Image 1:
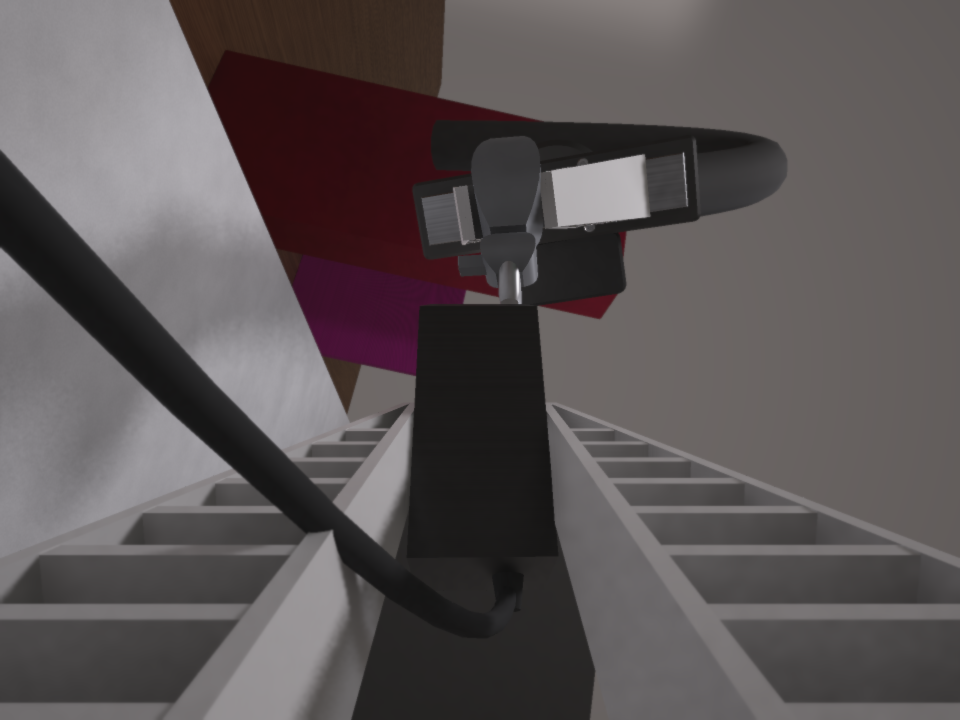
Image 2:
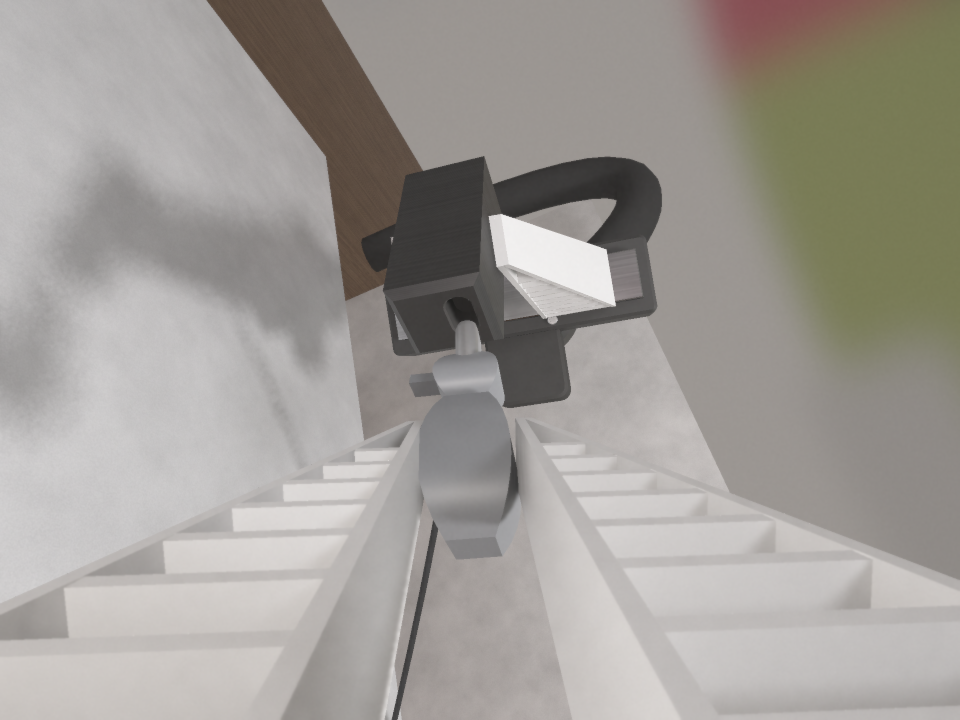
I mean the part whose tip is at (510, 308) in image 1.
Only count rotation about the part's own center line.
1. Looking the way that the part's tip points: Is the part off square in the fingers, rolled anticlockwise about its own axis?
Yes

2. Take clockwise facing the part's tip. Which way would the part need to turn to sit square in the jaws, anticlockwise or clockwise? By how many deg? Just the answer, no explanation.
Anticlockwise, 8°

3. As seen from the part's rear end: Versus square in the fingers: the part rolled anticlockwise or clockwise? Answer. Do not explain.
Anticlockwise

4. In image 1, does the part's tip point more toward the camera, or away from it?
Toward
